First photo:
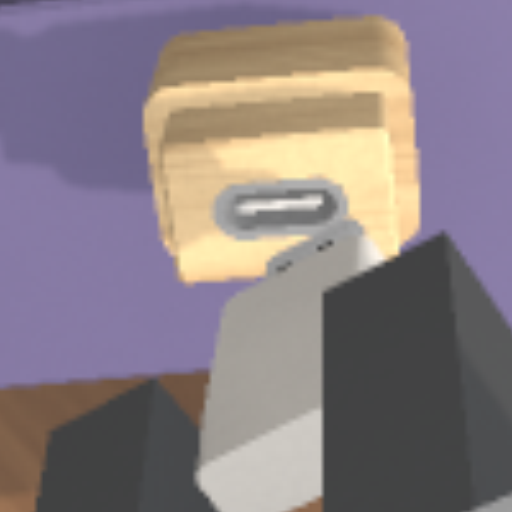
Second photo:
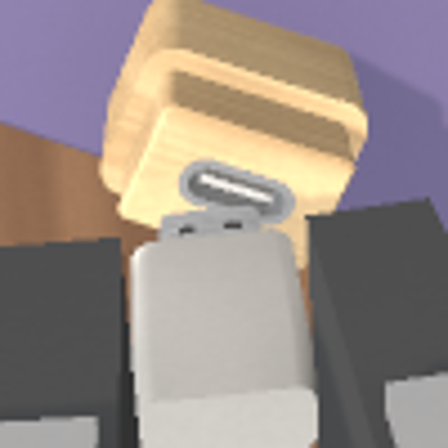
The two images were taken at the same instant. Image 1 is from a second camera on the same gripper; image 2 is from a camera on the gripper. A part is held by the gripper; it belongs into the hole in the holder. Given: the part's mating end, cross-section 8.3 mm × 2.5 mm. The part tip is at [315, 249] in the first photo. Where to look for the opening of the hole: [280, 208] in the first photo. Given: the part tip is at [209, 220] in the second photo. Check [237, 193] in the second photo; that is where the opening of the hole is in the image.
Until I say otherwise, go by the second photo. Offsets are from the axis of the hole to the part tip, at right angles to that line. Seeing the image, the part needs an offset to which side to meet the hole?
The right

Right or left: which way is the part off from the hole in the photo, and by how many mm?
Left, 2 mm

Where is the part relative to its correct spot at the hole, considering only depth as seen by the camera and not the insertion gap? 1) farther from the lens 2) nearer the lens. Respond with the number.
2

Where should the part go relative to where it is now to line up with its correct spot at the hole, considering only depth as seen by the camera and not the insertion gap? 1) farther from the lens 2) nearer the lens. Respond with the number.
1

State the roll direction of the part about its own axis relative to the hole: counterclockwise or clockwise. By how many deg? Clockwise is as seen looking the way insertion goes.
counterclockwise, 26 deg

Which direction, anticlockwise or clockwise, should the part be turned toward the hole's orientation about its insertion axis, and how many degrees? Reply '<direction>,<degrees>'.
clockwise,26
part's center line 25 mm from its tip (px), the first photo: [296, 438]
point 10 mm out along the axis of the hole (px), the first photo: [275, 267]
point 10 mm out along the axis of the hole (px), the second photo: [240, 252]
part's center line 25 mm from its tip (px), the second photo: [226, 401]
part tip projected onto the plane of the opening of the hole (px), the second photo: [208, 180]
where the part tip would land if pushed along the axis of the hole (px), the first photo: [316, 210]

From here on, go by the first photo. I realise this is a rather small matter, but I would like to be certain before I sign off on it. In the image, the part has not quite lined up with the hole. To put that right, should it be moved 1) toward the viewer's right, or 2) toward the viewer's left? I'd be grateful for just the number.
2
